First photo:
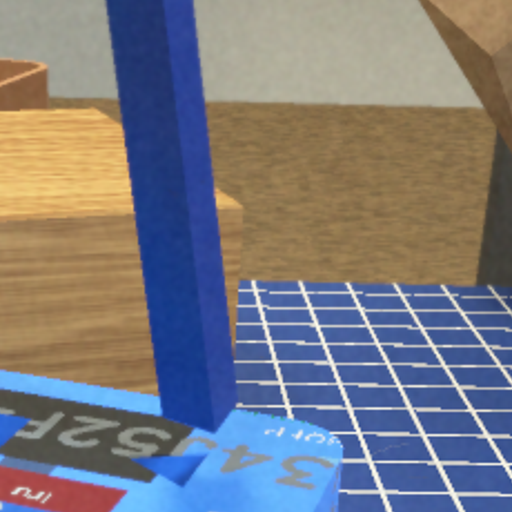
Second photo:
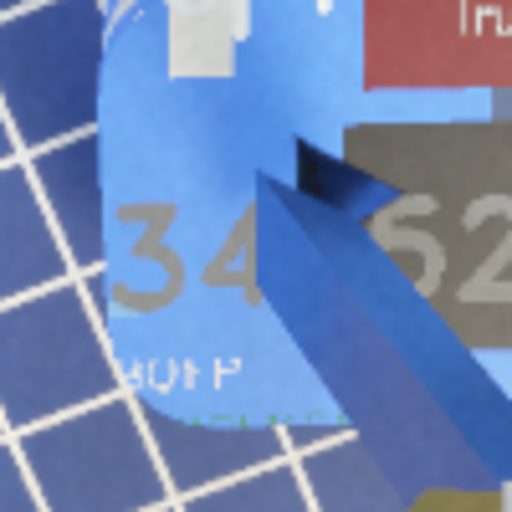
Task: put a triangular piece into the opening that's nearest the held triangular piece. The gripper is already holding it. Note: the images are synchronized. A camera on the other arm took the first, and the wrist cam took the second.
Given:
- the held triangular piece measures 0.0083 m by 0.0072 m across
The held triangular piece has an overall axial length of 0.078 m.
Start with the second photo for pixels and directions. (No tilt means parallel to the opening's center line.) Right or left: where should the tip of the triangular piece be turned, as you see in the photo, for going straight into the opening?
right

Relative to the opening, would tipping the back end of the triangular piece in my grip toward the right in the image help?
No

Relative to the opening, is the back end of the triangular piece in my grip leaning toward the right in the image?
Yes

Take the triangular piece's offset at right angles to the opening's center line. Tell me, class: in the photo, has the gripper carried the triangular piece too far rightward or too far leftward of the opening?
It has carried it too far leftward.
